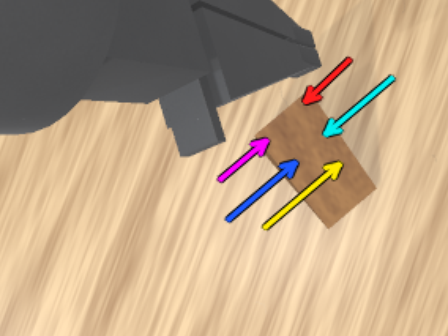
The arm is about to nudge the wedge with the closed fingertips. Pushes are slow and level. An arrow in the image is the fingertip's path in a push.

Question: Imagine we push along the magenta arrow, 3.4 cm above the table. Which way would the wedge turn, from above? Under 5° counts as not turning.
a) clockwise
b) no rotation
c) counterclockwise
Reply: a
